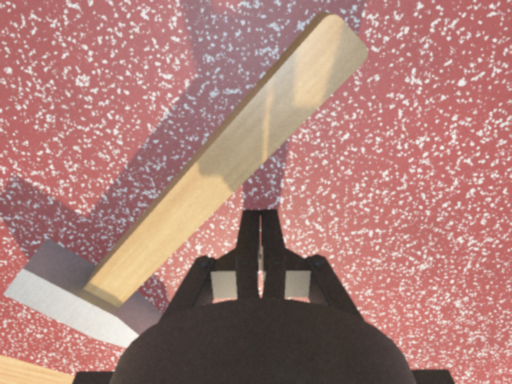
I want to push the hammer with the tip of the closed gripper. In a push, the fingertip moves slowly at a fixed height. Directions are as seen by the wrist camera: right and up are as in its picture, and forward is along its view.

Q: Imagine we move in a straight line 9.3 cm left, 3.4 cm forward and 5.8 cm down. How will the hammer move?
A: It slides, and turns clockwise by about 40° (seen from above).

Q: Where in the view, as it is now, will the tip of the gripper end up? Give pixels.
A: (99, 316)
